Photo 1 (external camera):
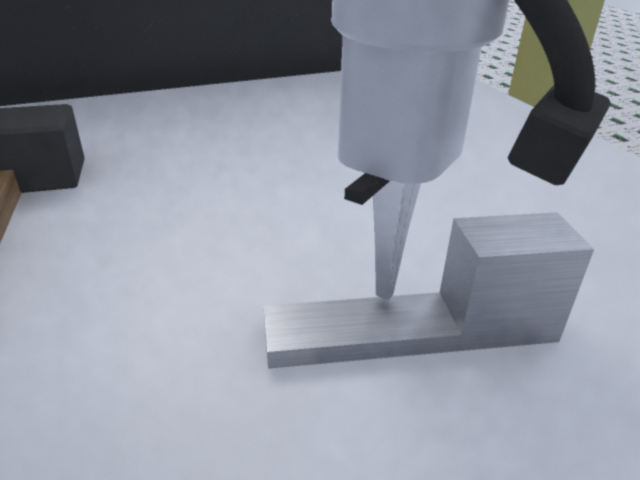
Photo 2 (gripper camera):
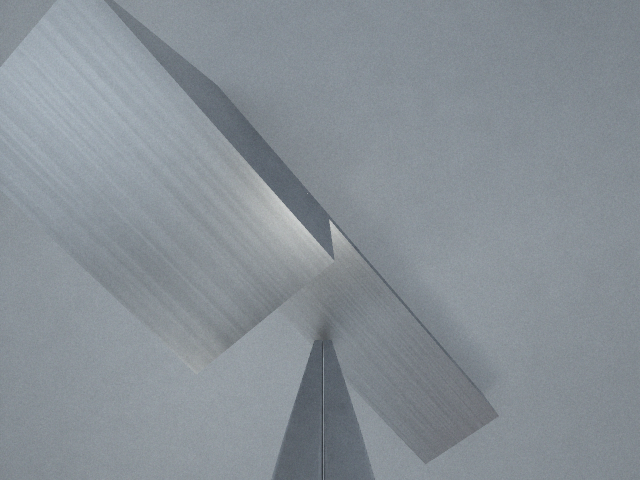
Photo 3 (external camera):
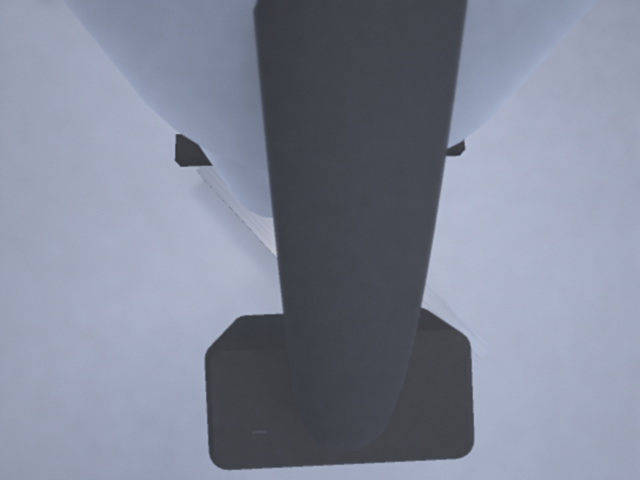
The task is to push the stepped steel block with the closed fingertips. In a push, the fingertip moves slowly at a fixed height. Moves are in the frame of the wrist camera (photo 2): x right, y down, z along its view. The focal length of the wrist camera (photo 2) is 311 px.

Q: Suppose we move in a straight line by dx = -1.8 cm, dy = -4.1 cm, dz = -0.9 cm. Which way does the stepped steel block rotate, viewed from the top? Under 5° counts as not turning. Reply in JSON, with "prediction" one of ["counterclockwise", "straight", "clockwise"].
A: {"prediction": "straight"}

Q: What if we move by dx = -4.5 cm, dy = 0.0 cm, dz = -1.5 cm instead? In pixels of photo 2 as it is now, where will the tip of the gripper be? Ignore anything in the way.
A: (181, 364)

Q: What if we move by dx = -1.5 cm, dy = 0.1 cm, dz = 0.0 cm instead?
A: (282, 352)

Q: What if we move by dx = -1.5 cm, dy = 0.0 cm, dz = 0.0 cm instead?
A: (281, 348)
